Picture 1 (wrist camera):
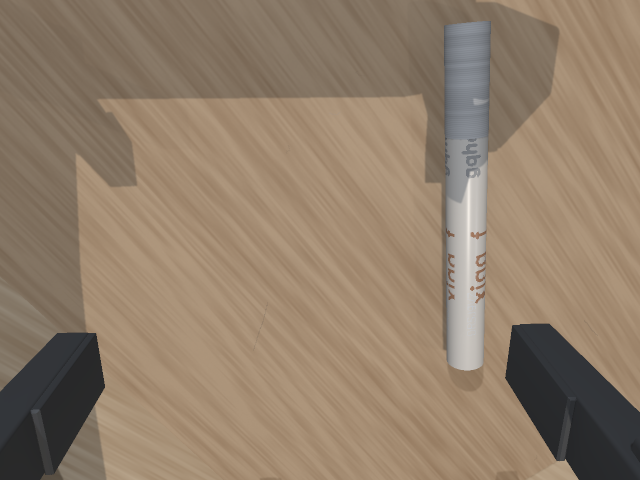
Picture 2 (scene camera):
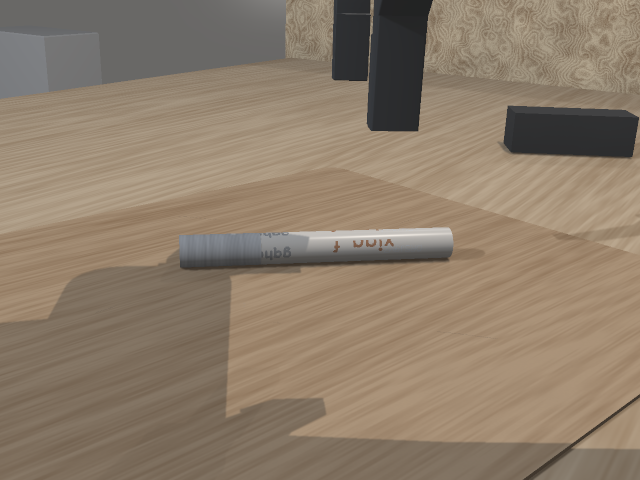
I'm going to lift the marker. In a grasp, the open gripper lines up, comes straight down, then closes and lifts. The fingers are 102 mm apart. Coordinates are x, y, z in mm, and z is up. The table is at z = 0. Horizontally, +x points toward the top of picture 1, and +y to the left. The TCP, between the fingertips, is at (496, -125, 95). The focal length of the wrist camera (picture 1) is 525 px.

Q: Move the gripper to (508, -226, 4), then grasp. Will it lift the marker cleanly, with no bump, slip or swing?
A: Yes

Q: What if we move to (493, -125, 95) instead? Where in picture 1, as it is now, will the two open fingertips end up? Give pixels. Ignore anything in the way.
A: (103, 371) and (506, 363)

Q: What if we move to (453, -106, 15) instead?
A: (139, 344) and (382, 339)

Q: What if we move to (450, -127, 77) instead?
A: (151, 455) and (479, 447)

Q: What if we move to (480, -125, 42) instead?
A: (161, 316) and (448, 311)
